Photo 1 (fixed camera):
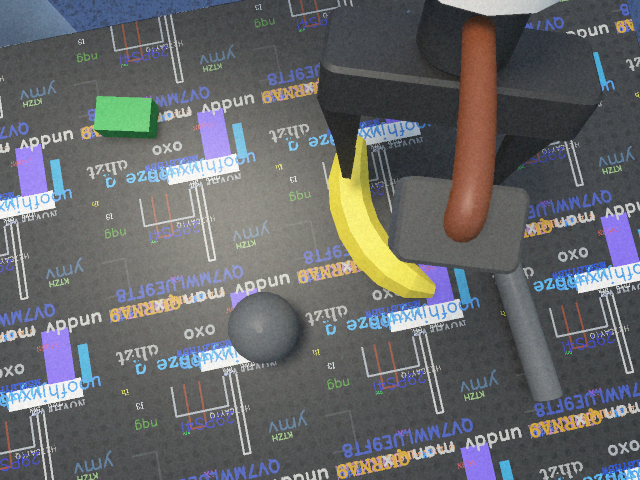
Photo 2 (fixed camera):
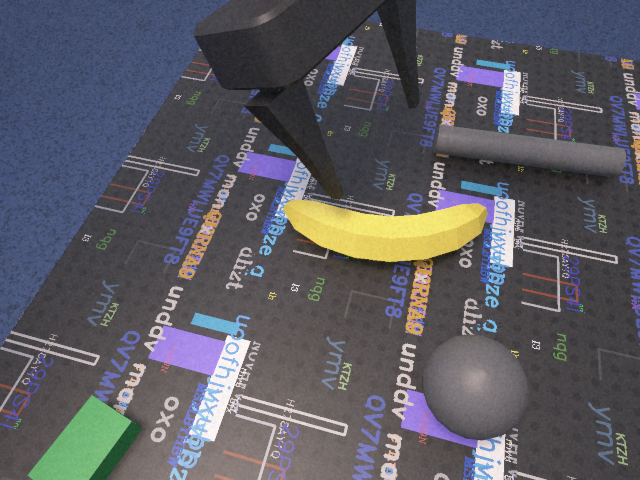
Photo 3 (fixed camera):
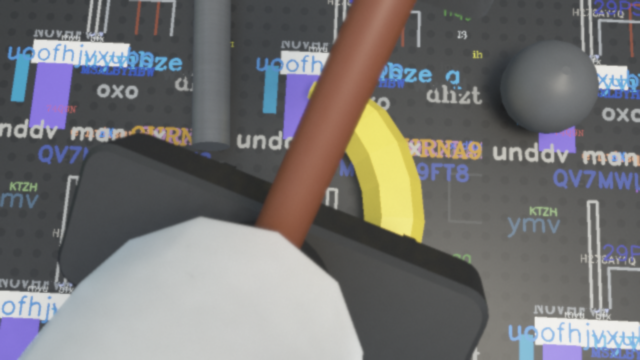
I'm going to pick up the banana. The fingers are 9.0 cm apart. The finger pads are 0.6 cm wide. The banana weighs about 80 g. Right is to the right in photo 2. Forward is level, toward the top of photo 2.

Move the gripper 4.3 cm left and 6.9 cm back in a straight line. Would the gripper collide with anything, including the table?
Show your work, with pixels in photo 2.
Path of the gripper's tip: (379, 148) to (311, 238)
Height above the table: 5.4 cm to 5.4 cm
Nothing is in the way.
Answer: No
